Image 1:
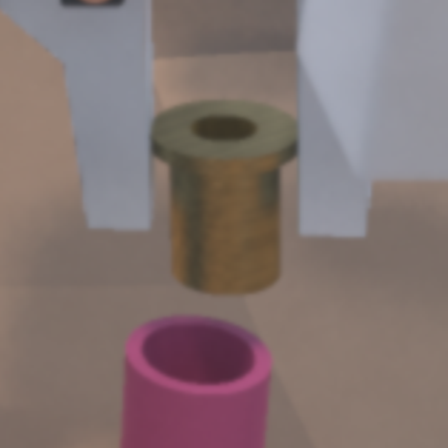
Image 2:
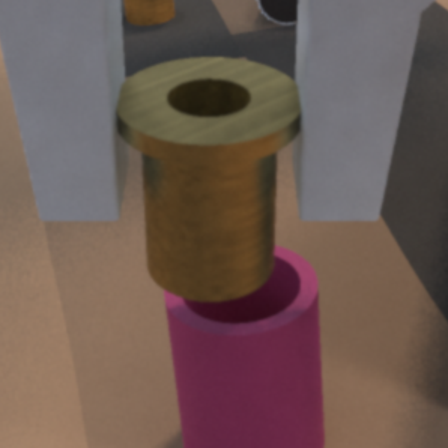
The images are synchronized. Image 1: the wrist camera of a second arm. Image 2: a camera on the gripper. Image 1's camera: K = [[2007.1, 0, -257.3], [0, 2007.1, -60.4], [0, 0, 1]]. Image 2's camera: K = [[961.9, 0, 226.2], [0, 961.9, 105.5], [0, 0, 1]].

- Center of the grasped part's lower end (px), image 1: (226, 270)
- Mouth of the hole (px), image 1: (198, 353)
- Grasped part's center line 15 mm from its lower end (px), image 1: (224, 152)
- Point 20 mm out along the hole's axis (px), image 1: (208, 200)
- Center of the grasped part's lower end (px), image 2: (210, 260)
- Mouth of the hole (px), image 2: (240, 285)
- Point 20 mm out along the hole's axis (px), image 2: (226, 118)
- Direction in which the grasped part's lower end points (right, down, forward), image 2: [0.00, 0.88, 0.47]
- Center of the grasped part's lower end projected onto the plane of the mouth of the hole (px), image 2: (217, 323)
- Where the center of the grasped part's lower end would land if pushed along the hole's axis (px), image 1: (221, 327)

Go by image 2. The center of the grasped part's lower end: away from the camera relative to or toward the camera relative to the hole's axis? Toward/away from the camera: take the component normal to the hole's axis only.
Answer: Toward

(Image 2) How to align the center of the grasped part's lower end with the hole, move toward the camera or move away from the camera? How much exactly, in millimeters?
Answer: Away, 6.1 mm

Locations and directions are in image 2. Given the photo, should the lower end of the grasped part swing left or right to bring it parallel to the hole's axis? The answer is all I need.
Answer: Right

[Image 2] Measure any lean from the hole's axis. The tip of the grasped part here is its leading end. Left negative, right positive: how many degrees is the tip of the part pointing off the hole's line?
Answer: -4°

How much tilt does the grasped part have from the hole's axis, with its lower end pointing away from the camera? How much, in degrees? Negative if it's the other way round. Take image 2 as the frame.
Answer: 3

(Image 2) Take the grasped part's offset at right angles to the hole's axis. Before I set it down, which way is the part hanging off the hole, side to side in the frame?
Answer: Left

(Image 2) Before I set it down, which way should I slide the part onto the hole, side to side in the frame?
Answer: Right
